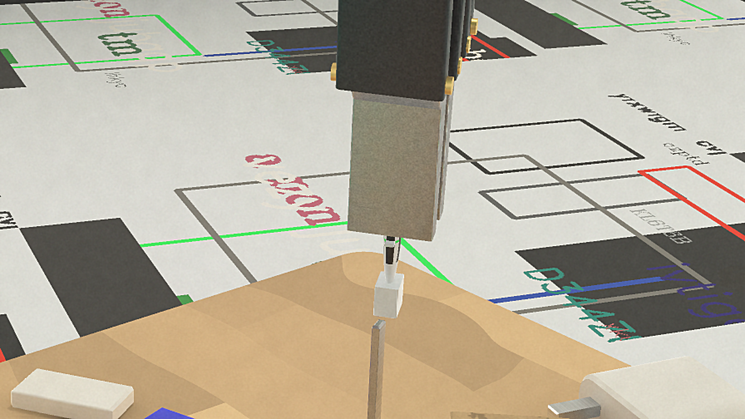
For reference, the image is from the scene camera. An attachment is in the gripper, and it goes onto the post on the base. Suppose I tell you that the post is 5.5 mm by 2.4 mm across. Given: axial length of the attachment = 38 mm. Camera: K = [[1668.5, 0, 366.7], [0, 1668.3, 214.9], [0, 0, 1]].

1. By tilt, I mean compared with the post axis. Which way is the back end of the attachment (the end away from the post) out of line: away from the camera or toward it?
Toward it
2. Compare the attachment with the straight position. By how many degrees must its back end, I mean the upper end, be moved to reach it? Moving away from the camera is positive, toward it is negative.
+4°
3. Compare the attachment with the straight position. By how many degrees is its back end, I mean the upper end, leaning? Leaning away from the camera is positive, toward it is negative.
-4°
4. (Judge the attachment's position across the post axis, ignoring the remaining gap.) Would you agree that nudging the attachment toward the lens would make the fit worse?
No
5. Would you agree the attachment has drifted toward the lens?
No
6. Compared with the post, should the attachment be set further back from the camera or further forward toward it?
Further forward
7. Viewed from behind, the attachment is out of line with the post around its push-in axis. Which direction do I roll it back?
Clockwise
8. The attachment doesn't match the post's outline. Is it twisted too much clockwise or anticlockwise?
anticlockwise
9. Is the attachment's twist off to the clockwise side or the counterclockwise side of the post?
counterclockwise
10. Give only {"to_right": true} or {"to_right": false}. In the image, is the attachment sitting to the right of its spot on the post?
{"to_right": true}
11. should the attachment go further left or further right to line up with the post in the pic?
further left
